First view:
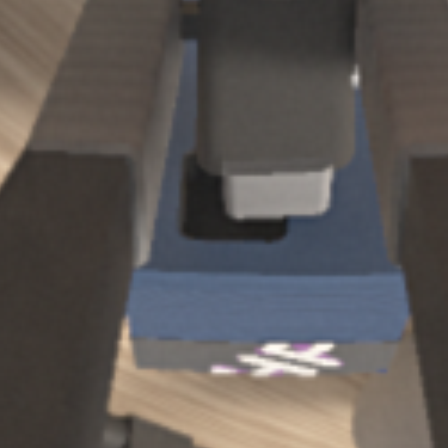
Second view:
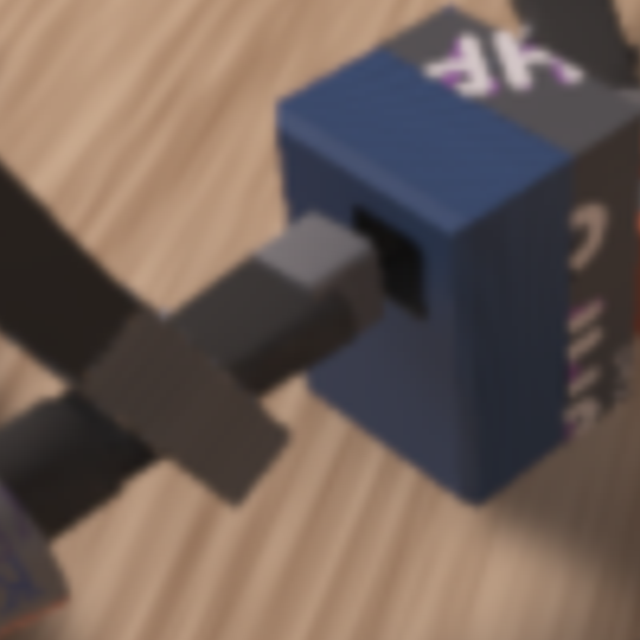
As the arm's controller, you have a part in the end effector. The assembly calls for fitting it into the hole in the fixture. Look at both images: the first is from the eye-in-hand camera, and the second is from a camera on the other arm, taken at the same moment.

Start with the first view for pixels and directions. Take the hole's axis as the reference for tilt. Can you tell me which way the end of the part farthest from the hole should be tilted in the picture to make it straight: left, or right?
Right
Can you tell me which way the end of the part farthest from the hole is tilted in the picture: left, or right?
Left
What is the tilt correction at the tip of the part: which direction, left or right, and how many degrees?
Left, 2°
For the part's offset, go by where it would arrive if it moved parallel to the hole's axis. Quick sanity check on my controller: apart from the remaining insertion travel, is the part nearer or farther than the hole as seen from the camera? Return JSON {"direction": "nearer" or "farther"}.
{"direction": "farther"}
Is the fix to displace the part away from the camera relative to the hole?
No
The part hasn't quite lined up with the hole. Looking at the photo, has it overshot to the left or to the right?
It has overshot to the right.
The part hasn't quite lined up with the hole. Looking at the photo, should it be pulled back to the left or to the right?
It should be pulled back to the left.
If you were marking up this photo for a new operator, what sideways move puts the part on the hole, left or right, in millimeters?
Left, 4.4 mm
